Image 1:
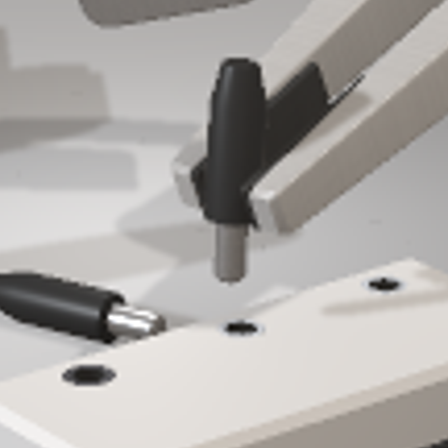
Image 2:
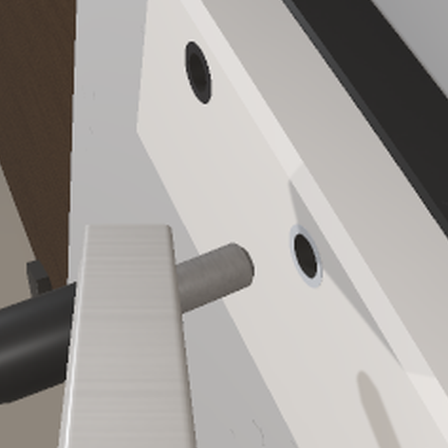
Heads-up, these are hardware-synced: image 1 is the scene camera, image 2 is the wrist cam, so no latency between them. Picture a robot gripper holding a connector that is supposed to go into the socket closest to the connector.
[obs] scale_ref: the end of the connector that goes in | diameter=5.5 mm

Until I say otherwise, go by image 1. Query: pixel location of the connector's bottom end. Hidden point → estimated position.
[229, 279]

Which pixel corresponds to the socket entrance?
[241, 328]

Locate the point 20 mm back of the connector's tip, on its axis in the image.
[235, 166]

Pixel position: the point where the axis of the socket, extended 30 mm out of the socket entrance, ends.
[239, 162]

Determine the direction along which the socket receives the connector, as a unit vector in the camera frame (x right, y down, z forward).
[0.02, 0.98, 0.20]

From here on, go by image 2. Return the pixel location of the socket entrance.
[305, 256]

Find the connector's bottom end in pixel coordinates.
[245, 262]

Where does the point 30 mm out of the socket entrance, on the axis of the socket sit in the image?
[68, 331]

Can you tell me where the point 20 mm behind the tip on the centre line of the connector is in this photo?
[88, 324]

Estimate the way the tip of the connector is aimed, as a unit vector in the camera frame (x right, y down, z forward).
[0.90, -0.27, 0.36]

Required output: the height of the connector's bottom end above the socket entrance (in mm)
8.2

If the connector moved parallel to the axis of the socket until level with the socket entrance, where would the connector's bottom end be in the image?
[308, 241]

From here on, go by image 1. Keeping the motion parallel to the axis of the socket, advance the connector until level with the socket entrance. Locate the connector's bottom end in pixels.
[230, 324]

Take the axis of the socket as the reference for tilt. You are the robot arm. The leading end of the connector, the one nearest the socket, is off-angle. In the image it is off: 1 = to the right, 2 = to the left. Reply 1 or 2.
2

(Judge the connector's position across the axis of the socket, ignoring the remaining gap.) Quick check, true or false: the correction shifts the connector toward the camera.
True

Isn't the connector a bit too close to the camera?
No

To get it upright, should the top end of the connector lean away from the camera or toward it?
toward
